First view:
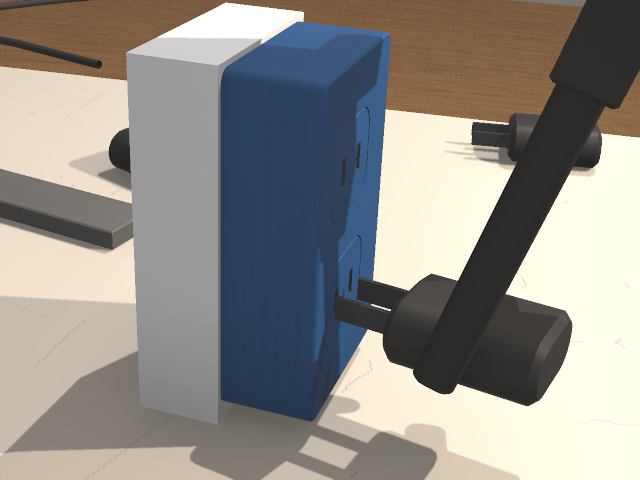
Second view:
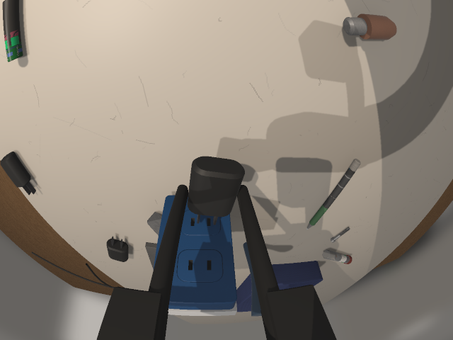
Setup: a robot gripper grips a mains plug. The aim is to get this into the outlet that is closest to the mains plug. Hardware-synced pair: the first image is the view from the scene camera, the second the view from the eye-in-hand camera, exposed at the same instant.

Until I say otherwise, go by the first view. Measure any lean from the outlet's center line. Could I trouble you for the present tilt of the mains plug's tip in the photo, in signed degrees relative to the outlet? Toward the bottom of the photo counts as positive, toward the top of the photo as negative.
-5°
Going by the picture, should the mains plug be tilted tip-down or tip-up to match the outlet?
tip-down
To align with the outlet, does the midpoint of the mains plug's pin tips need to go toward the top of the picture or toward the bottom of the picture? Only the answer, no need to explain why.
Up
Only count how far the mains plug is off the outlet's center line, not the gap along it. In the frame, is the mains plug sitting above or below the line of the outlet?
Below
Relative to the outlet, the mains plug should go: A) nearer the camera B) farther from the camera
B
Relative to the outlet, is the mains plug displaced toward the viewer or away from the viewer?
Toward the viewer
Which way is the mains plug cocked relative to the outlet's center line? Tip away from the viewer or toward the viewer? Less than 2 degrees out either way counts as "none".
Away
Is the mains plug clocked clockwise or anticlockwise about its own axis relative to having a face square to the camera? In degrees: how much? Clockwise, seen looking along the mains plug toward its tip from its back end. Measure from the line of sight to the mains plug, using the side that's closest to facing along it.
Anticlockwise, 31 degrees
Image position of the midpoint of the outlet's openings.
(343, 291)
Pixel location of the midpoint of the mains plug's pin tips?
(347, 297)
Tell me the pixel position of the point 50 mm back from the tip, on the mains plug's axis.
(528, 351)
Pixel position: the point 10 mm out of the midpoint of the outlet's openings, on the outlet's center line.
(379, 298)
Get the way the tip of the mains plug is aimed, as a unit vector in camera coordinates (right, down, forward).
[-0.87, -0.24, 0.42]
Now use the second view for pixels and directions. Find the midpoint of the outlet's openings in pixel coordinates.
(200, 221)
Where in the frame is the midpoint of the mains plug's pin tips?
(206, 221)
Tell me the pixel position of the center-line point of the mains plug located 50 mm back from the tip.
(217, 173)
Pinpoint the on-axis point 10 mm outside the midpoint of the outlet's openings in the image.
(199, 214)
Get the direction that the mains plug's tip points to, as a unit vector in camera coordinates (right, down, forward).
[-0.22, 0.76, 0.61]
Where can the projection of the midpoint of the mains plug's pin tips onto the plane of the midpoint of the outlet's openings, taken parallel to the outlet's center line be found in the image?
(206, 222)
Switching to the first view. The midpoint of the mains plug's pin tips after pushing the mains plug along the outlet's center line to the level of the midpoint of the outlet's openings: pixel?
(338, 295)
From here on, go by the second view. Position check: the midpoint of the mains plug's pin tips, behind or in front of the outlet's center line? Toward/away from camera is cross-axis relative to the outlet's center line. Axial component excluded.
In front
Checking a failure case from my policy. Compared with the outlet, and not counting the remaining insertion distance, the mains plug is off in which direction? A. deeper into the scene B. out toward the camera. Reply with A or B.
B
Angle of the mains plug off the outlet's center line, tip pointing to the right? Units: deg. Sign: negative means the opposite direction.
-10
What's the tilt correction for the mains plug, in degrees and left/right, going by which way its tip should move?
10° right
